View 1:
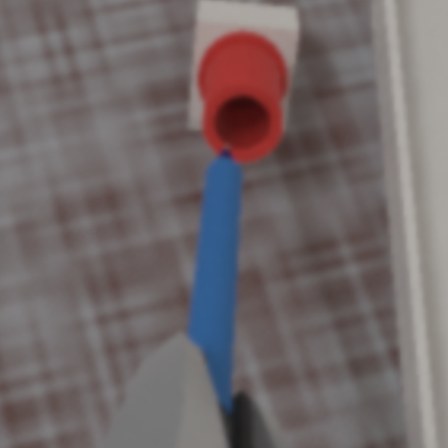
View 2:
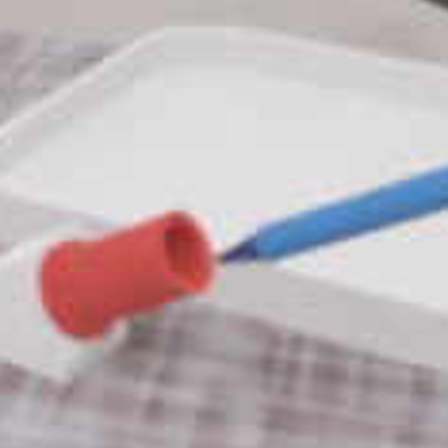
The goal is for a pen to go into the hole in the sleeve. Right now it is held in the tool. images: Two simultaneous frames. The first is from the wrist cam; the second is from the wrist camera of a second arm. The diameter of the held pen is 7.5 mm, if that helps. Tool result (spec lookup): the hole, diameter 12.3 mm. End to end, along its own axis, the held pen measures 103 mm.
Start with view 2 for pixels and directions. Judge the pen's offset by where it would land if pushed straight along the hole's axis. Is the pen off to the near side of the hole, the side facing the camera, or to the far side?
near
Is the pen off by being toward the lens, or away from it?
Toward the lens, 3 mm.
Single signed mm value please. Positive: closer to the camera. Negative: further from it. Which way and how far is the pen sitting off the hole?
3
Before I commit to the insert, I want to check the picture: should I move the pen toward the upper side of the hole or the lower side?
Move it toward the upper side in the picture.
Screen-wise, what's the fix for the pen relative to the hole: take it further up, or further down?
Take it further up on the screen.
